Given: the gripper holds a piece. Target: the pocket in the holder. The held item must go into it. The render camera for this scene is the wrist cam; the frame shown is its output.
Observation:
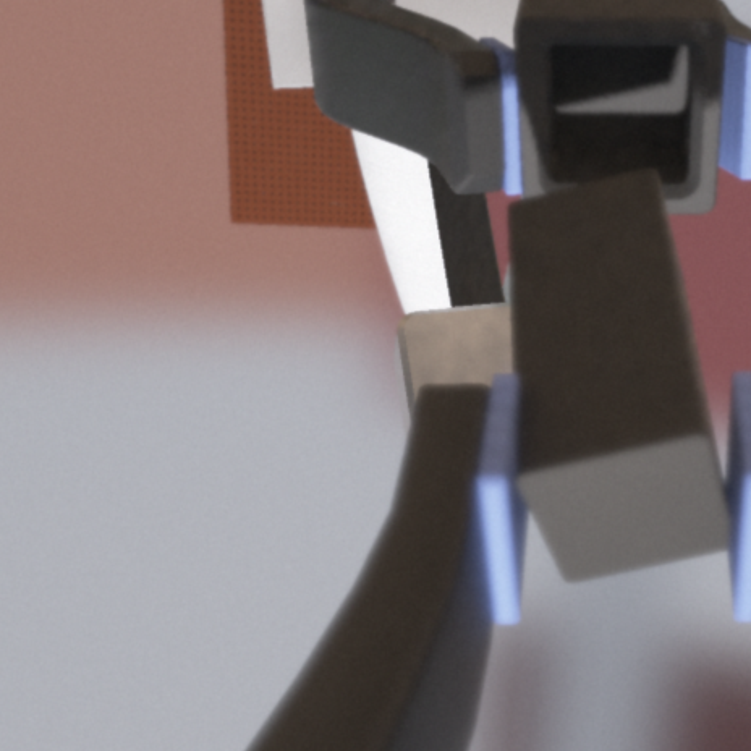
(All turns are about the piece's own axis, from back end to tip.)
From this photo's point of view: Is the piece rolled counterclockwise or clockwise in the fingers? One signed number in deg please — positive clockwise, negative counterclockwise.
-13
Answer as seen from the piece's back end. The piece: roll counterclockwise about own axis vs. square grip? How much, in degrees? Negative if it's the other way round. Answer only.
13
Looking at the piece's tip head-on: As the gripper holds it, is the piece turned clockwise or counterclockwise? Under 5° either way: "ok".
Clockwise
